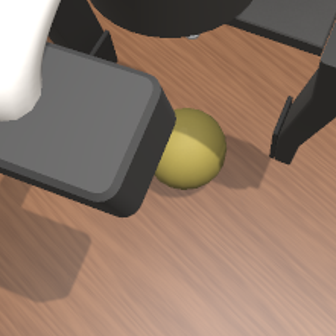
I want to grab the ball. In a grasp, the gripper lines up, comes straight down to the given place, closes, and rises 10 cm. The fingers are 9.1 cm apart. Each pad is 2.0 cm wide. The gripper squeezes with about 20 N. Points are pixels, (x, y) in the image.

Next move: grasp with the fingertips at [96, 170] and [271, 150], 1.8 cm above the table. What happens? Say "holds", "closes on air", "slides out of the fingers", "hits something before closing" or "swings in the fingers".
holds
